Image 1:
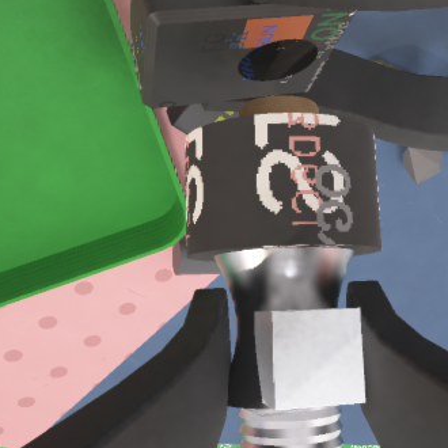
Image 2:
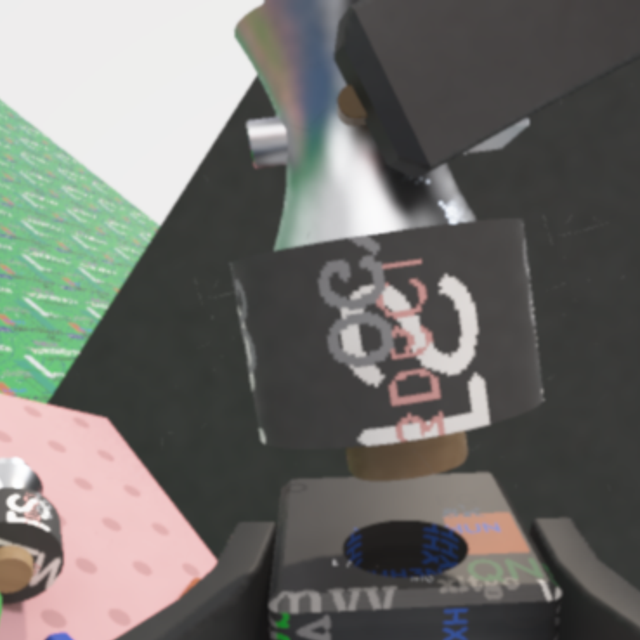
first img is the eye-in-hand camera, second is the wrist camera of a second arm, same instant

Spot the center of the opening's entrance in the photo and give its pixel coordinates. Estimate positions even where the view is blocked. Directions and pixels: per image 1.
(278, 61)
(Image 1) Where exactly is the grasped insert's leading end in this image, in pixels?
(278, 108)
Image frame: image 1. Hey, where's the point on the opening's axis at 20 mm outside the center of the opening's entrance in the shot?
(301, 153)
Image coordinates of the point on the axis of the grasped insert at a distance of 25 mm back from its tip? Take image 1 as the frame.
(283, 236)
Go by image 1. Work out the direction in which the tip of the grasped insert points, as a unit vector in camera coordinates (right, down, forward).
[-0.04, -0.99, 0.16]
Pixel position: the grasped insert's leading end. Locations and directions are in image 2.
(409, 465)
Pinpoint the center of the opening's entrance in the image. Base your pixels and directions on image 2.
(405, 546)
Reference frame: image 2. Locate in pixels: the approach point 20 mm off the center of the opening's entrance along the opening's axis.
(406, 400)
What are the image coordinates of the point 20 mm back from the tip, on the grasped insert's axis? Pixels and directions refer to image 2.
(386, 311)
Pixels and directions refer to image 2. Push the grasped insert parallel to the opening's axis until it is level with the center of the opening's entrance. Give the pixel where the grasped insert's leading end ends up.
(408, 537)
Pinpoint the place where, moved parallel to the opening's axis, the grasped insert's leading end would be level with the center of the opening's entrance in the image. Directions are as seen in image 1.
(266, 60)
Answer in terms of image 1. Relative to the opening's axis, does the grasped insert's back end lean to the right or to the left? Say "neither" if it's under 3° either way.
Left
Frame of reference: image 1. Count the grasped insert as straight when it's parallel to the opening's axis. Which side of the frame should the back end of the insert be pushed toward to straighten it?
Right
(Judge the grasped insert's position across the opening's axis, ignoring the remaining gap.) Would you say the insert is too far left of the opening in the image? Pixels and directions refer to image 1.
Yes
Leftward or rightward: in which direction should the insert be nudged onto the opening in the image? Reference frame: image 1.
Rightward
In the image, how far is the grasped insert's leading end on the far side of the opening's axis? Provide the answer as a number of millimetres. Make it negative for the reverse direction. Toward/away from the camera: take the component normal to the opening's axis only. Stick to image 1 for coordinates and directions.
-1
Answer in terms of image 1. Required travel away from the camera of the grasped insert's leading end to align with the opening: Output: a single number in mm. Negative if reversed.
1
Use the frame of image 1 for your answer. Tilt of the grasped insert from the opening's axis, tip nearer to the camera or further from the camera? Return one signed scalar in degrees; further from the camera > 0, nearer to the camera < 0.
-4.0
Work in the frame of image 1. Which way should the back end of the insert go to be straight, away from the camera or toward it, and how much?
Toward the camera, 4.0 degrees.
